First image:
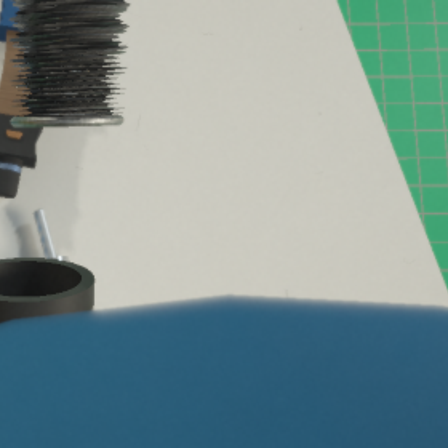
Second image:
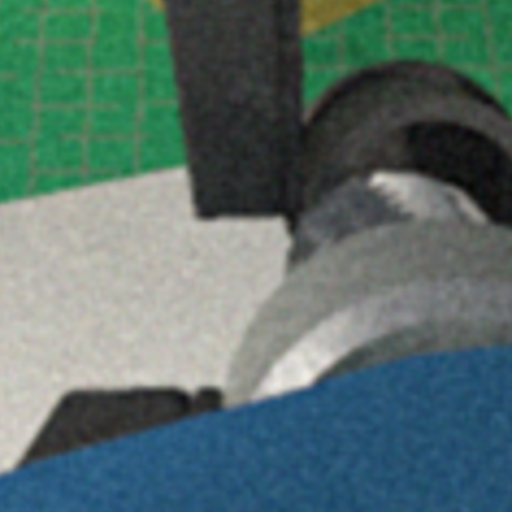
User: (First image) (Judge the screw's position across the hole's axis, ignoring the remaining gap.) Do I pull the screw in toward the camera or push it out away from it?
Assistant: Pull it in toward the camera, 1.4 mm.
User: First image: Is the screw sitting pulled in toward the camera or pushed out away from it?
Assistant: Pushed out away from the camera, 1.4 mm.
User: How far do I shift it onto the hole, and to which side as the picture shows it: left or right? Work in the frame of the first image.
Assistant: 5.6 mm to the left
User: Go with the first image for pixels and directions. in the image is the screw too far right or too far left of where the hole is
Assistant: too far right
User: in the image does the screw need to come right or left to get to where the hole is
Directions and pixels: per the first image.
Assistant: left
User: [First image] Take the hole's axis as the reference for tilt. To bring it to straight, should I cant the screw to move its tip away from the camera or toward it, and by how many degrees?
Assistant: Tip away from the camera, 8°
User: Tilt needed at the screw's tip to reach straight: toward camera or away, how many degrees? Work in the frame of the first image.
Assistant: Away, 8°
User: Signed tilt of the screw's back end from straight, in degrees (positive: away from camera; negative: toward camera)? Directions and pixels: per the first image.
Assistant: +8°
